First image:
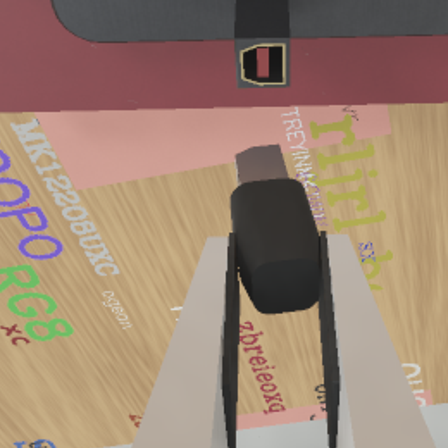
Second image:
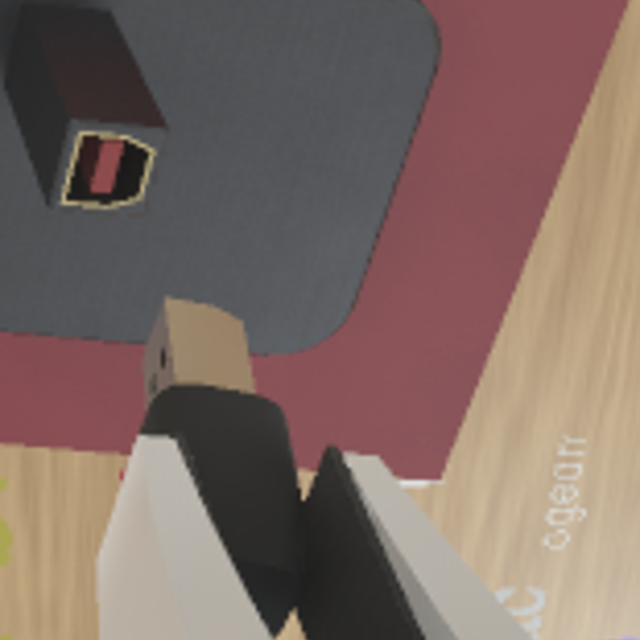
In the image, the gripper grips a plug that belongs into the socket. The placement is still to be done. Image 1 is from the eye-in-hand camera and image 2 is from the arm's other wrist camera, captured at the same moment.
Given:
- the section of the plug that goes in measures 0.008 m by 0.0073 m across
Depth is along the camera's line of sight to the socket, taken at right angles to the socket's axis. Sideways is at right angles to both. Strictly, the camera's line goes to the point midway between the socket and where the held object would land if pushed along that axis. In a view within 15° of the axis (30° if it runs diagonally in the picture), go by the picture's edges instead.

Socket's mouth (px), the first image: (263, 64)
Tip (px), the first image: (257, 166)
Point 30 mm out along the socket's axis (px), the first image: (263, 168)
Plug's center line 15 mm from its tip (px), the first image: (270, 221)
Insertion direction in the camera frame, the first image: [-0.01, -0.68, 0.73]
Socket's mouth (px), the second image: (108, 171)
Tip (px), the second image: (193, 334)
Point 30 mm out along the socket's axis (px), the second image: (185, 351)
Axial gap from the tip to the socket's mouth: 28 mm
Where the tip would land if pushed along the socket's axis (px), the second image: (119, 165)
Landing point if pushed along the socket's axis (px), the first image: (258, 68)
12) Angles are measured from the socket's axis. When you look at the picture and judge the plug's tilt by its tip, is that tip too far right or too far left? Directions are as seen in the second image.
The tip is too far right.
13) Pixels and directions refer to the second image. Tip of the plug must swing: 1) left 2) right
1
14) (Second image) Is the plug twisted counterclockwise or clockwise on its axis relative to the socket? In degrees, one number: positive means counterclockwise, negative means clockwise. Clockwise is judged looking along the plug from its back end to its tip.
0
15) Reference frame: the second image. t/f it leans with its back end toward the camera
false
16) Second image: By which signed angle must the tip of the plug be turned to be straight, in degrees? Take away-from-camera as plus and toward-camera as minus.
+2°
